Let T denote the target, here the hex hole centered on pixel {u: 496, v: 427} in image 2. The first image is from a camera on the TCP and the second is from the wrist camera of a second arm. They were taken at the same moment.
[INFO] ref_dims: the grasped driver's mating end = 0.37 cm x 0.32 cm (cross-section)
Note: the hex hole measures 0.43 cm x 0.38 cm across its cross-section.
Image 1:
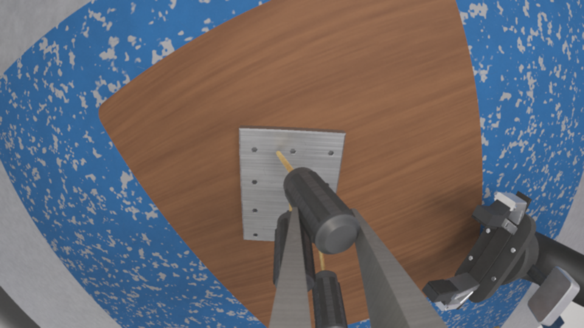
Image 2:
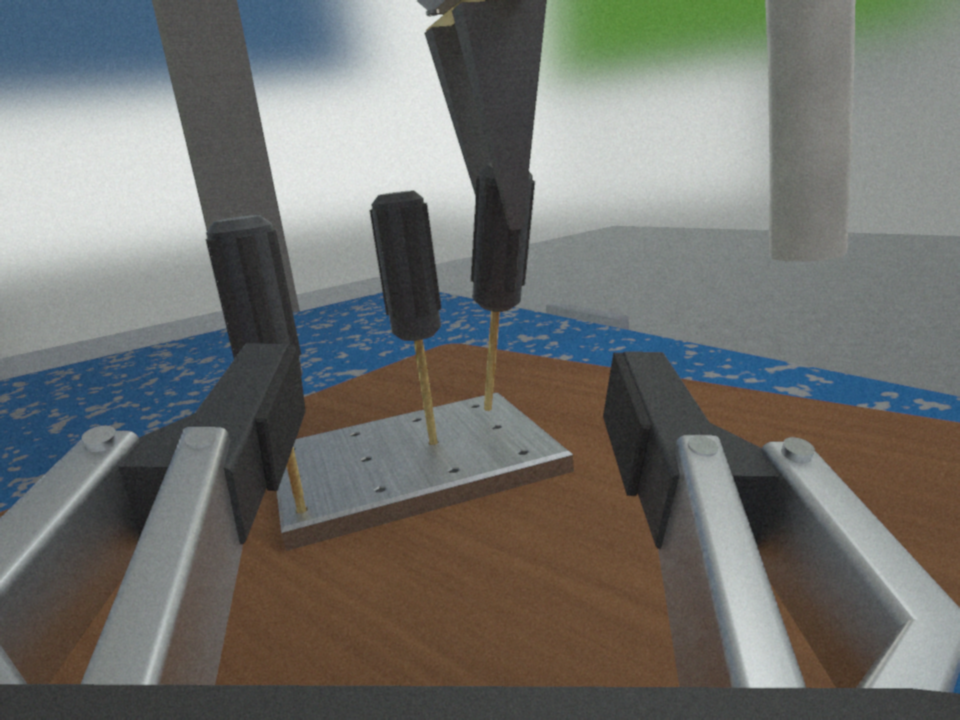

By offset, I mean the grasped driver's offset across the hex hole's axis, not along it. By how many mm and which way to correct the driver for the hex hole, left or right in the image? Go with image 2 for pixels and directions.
3.0 mm right

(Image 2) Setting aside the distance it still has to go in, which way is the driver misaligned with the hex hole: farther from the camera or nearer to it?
Farther

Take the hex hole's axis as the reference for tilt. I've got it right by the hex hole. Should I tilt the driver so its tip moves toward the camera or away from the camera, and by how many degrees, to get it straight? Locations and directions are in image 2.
Tip toward the camera, 12°

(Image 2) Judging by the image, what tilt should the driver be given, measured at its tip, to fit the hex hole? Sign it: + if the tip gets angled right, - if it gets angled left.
10°

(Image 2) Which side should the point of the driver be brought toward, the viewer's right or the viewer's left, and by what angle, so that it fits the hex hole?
The viewer's right, 10°
